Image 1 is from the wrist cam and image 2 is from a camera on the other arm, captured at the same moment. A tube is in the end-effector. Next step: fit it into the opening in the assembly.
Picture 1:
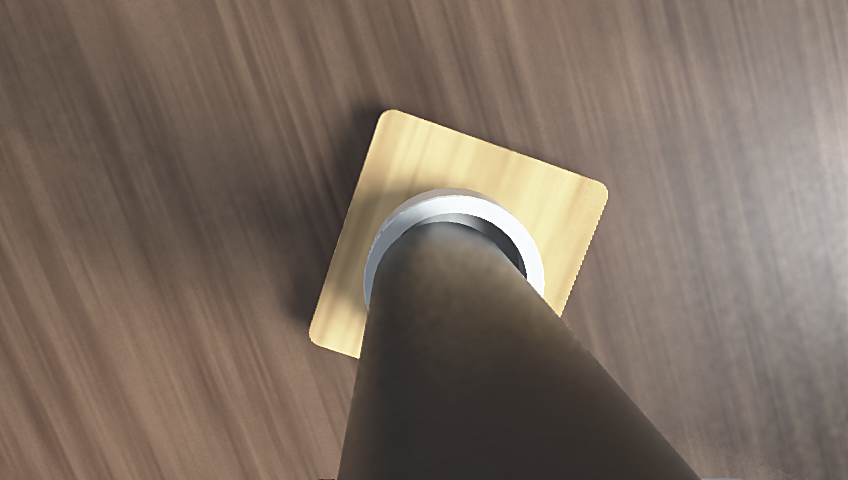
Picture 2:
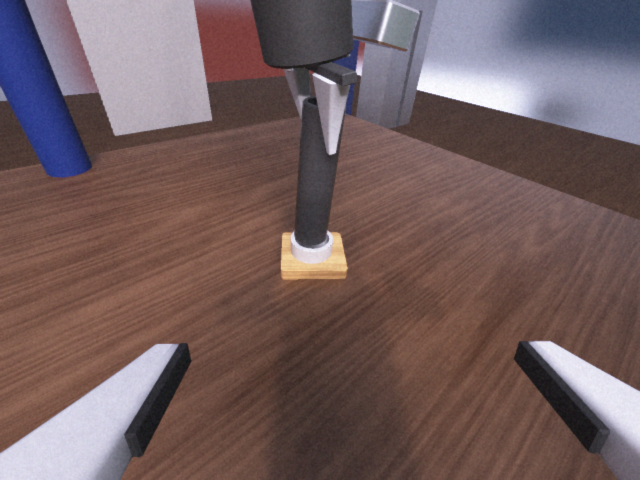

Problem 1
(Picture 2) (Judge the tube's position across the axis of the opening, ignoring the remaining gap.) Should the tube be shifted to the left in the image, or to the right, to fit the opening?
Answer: It should be shifted to the right.

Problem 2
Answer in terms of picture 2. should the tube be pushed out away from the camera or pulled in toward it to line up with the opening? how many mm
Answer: pulled in toward the camera, 2 mm

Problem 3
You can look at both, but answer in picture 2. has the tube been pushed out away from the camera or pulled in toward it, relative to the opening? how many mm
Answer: pushed out away from the camera, 2 mm

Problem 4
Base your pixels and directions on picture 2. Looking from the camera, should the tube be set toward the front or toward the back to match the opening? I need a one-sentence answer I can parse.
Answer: It should be set toward the front.

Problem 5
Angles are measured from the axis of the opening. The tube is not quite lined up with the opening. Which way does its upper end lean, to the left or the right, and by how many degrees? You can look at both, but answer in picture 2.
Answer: To the right, 2.8°

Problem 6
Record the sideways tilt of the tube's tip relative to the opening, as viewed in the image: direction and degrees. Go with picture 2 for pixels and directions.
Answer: Left, 2.8°

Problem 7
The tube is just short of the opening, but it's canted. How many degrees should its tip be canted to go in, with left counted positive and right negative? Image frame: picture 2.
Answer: -2.8°
